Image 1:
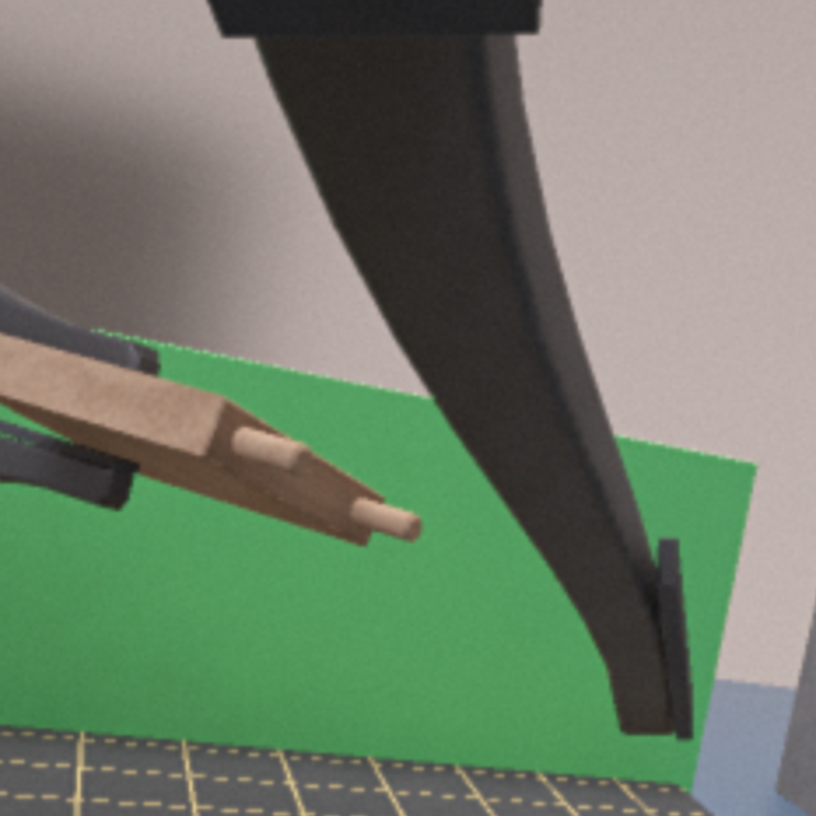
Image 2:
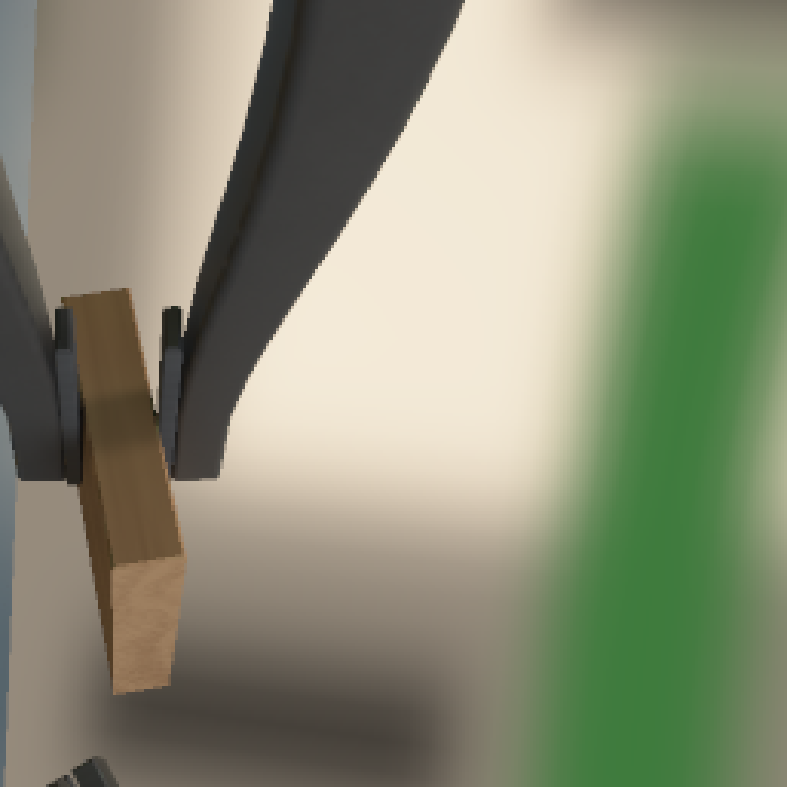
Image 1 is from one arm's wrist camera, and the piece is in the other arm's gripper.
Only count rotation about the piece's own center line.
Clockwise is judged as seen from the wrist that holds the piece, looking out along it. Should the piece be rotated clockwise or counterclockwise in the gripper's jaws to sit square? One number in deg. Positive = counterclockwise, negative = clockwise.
-10
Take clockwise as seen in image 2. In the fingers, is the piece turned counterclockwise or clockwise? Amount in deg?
Counterclockwise, 10 degrees
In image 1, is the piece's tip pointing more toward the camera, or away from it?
Toward
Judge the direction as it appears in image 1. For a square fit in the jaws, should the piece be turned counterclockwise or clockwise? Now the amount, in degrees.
Counterclockwise, 10 degrees
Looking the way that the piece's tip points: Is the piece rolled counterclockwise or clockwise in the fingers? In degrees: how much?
Counterclockwise, 10 degrees
